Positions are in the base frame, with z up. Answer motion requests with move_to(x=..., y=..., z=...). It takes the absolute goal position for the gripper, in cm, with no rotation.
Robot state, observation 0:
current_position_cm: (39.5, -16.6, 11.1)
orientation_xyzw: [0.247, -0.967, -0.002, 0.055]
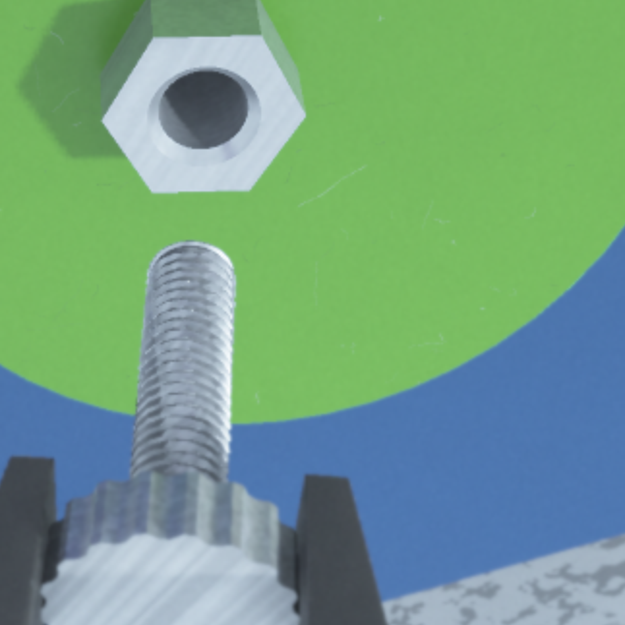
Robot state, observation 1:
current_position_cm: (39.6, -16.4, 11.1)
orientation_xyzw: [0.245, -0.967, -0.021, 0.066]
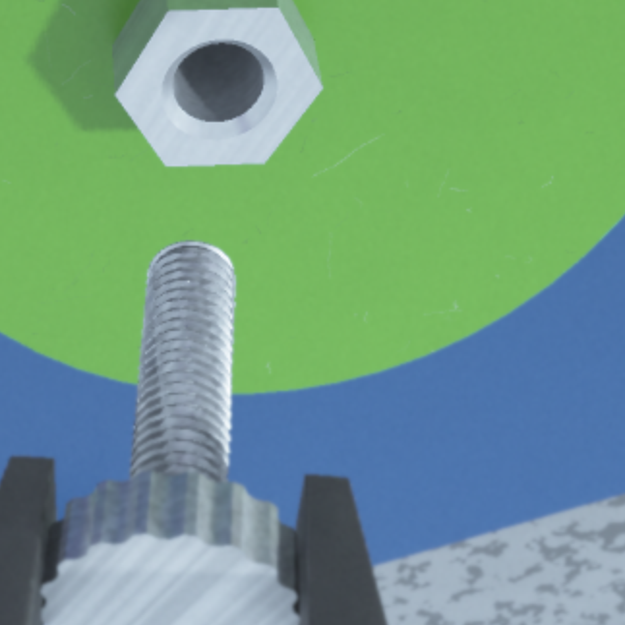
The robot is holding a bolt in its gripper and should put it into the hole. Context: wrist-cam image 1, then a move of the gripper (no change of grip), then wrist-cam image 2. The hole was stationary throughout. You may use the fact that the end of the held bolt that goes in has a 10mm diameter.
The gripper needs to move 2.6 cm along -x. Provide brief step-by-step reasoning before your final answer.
Now at (39.6, -16.4, 11.1)
Move by (-2.6, 0.0, 0.0)
x: 39.6 - 2.6 = 37.0
y: -16.4 + 0.0 = -16.4
z: 11.1 + 0.0 = 11.1
=> move_to(x=37.0, y=-16.4, z=11.1)
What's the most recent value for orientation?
[0.245, -0.967, -0.021, 0.066]
